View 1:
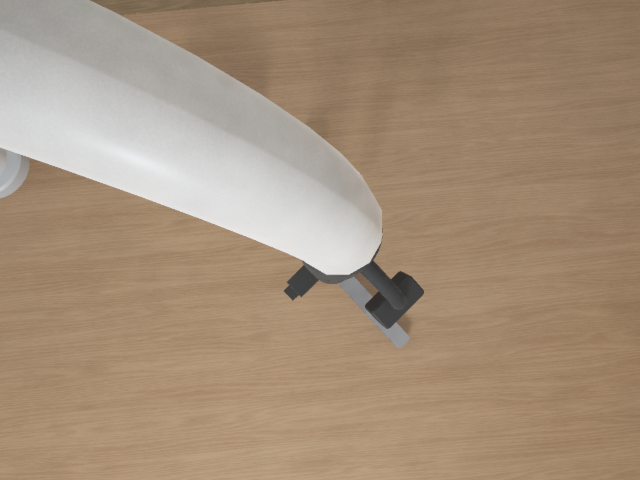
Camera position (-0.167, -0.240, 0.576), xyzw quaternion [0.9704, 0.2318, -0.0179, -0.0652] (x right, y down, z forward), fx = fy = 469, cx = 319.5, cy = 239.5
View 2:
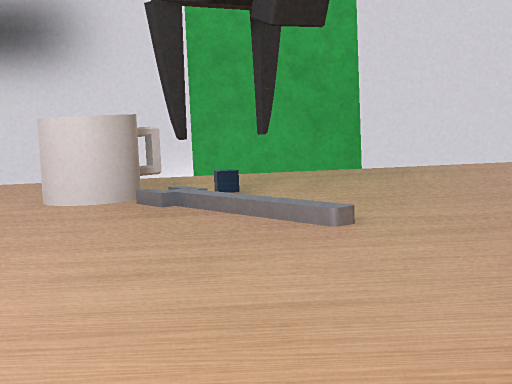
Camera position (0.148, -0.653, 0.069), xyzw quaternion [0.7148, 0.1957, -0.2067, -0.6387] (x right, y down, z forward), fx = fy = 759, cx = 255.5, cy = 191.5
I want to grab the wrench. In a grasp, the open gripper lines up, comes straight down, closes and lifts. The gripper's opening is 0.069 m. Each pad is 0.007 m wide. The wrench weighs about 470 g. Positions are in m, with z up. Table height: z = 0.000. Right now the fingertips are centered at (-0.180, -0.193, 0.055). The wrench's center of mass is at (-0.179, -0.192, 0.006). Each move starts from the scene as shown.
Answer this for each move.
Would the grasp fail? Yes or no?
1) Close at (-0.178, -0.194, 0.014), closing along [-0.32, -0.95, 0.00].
Yes
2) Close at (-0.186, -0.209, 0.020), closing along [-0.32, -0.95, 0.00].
Yes
